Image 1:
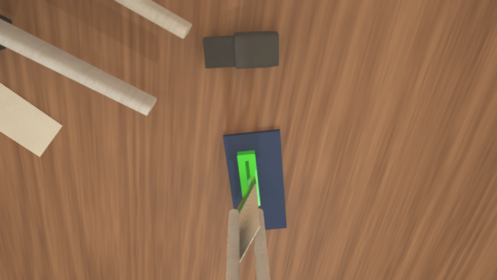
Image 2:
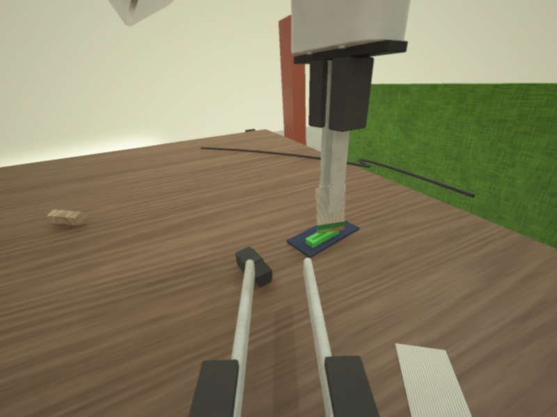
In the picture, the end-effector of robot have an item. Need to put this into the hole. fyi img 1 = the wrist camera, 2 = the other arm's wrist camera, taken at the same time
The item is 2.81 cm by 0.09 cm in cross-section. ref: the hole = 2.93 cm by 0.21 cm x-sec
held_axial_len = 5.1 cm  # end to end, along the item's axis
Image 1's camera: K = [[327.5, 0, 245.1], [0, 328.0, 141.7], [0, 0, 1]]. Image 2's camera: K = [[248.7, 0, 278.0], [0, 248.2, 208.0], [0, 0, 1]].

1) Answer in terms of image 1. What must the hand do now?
Swing the item's tail end 3° away from the viewer, pivoting on its tip. Turn it 31° anticlockwise, as seen from its tail end. Move the item 3 mm to the right and 8 mm toward the viewer. Then guide it straight in.
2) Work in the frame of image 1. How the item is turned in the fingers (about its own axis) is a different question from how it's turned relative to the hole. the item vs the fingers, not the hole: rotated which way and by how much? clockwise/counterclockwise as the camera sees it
clockwise, 26°
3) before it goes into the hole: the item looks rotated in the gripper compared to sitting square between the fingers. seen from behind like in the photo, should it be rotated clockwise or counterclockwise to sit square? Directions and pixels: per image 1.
counterclockwise
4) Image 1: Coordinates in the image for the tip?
(245, 193)
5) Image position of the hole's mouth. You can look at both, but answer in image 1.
(249, 181)
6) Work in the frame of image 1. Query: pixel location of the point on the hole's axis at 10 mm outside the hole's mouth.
(249, 190)
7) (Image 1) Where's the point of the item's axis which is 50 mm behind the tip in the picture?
(247, 246)
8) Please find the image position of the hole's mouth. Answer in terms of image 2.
(322, 233)
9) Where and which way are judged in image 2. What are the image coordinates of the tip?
(330, 231)
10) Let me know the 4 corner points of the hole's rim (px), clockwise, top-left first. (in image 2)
(311, 238), (331, 228), (333, 228), (313, 239)
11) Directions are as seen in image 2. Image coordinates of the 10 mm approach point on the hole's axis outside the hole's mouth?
(323, 225)
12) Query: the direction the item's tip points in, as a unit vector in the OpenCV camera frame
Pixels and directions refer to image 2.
[0.11, 0.87, 0.48]
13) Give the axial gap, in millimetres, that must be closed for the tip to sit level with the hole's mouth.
1 mm
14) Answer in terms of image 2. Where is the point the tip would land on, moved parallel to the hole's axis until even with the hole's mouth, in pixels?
(330, 232)
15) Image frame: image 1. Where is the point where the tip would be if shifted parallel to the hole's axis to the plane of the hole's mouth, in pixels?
(245, 193)
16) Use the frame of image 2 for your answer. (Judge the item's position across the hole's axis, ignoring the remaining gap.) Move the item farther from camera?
No
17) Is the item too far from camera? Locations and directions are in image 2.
Yes
